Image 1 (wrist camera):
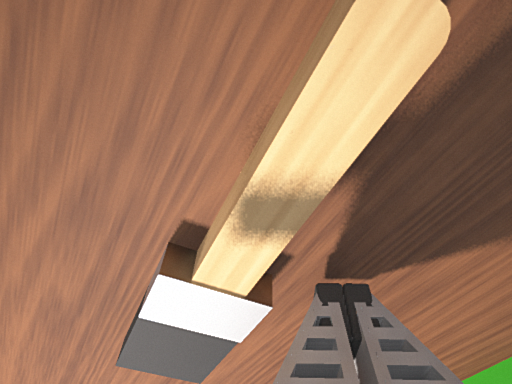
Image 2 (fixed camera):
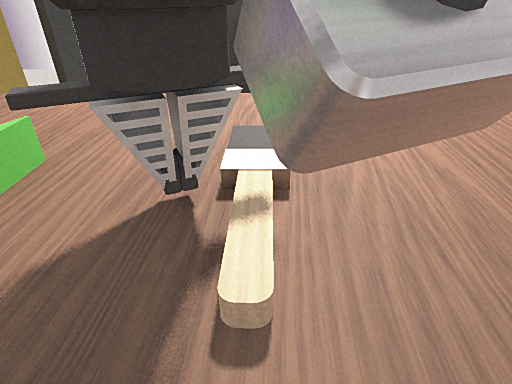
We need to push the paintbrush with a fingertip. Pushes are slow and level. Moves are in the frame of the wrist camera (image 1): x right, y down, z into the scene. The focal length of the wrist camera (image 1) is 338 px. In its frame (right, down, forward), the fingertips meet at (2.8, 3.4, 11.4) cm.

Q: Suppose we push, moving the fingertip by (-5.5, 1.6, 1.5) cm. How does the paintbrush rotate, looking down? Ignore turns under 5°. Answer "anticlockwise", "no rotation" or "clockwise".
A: clockwise

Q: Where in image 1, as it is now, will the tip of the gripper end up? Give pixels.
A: (184, 323)
